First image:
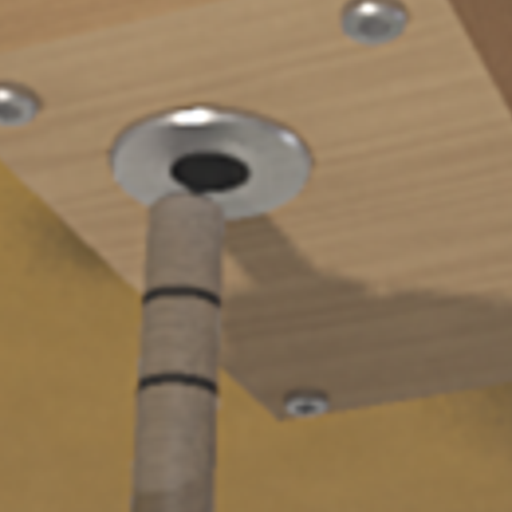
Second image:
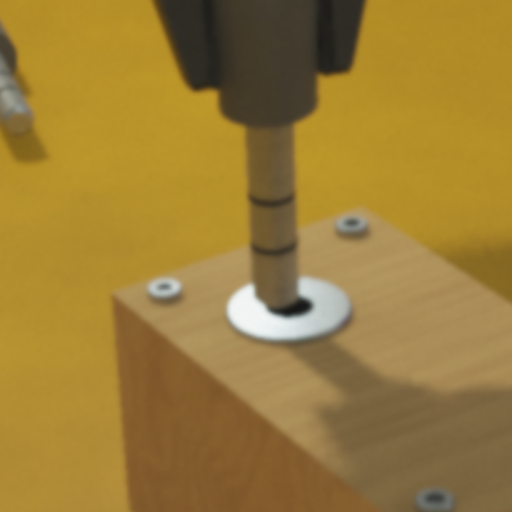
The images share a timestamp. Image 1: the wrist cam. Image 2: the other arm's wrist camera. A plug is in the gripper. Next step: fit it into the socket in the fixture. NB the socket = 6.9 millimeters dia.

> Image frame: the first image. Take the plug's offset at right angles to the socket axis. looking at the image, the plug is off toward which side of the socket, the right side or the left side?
the left side
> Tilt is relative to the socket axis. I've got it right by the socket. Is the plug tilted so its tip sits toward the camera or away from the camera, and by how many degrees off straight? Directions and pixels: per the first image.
Tip toward the camera, 3°
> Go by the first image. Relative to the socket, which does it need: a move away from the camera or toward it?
toward
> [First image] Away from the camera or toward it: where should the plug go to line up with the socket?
Toward it
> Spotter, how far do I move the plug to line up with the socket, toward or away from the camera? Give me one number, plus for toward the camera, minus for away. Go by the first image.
+1.6 mm
